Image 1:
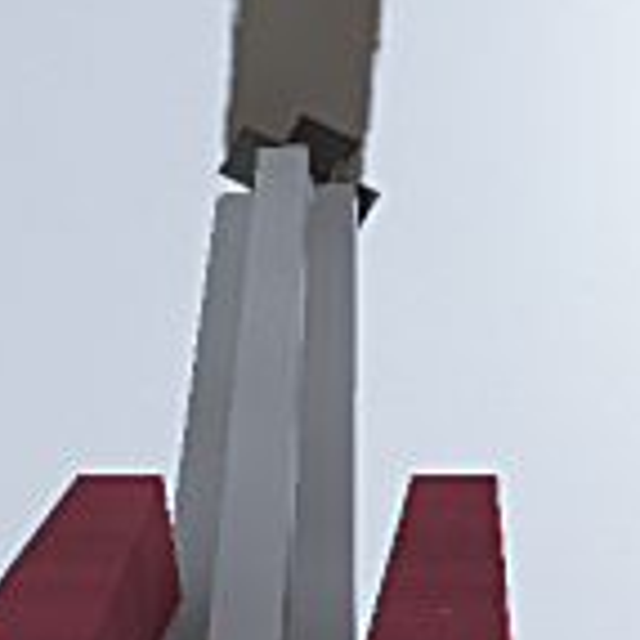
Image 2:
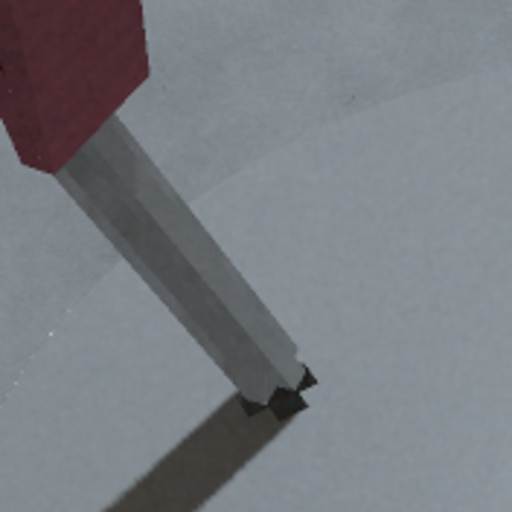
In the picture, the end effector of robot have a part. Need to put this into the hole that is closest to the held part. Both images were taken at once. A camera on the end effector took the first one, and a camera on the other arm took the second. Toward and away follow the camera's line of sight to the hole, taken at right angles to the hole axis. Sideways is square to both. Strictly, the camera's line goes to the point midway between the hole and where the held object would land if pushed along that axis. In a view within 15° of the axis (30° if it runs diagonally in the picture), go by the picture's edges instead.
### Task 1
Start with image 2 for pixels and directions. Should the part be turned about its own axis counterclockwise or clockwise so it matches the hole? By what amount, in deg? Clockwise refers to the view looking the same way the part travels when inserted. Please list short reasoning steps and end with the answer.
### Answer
Across its tip, its midline runs from [256, 402] to [289, 346]
Matched to the hole, that would run from [244, 394] to [301, 353]
So it's rolled about 31° counterclockwise
Answer: clockwise, 31 degrees
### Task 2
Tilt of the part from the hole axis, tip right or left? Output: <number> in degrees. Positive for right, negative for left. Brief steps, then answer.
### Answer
Tip at [273, 374]
30 mm back along its center line: [149, 223]
If it were straight, that would be at [221, 199]
The difference has a component of 76.5 px left
At about 9.48 px/mm, that's 76.5 / 9.48 = 8.1 mm
Its back end leans asin(8.1 / 30) = 16° that way, so its tip points right
Answer: 16
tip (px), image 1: [288, 210]
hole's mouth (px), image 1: [298, 183]
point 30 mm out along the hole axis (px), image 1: [181, 486]
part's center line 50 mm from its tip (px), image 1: [259, 629]
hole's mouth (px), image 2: [276, 389]
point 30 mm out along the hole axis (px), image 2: [226, 219]
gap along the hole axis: 3.0 mm
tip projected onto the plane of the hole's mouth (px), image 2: [277, 389]
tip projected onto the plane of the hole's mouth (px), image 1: [298, 184]
